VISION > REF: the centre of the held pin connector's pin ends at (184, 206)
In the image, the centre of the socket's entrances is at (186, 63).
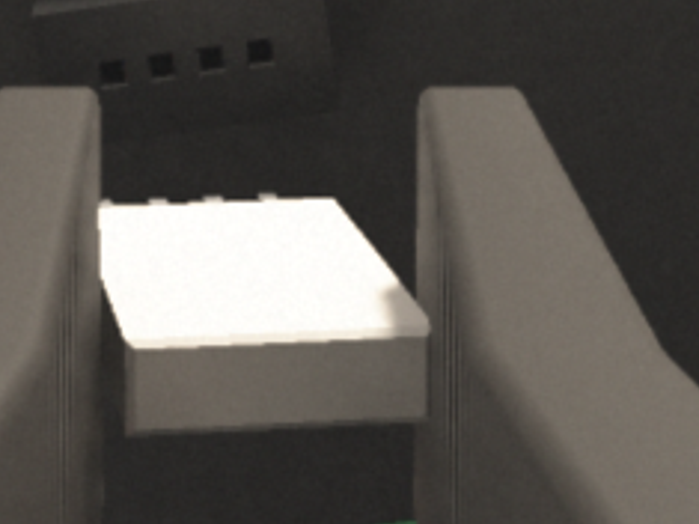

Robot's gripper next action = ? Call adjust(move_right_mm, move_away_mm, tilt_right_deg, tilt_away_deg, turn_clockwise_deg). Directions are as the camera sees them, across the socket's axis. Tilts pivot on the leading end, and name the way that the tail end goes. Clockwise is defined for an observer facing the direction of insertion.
adjust(-0.5, -2.2, -7, 8, -8)
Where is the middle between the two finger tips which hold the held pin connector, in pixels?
(258, 305)
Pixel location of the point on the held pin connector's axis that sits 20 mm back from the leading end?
(243, 312)
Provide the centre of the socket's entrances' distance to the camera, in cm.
14.8 cm
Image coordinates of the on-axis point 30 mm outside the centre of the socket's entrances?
(168, 272)
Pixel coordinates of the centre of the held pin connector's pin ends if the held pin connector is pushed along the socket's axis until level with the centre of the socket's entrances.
(192, 105)
